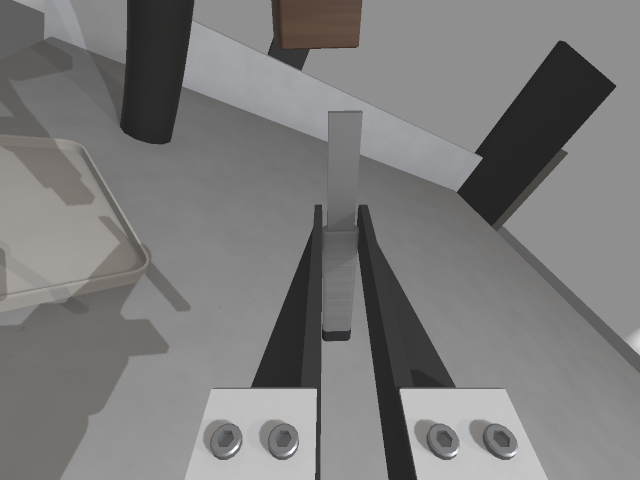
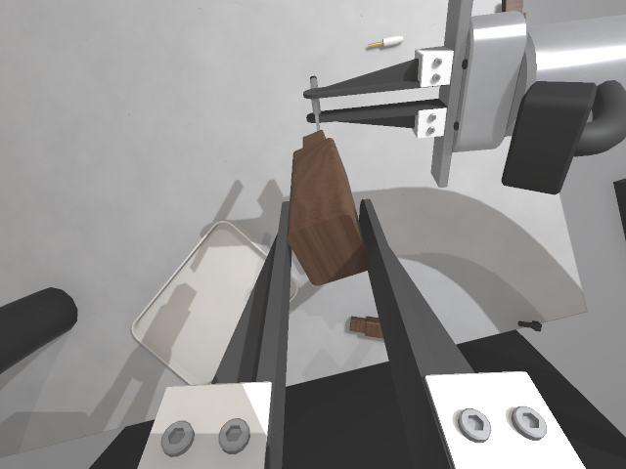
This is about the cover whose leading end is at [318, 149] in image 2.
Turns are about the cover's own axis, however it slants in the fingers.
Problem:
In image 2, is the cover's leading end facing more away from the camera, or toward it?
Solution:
Away
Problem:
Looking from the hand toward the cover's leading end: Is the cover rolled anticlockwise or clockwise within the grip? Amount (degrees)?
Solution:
Anticlockwise, 21 deg
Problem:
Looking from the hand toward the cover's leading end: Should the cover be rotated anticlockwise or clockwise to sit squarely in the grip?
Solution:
Clockwise
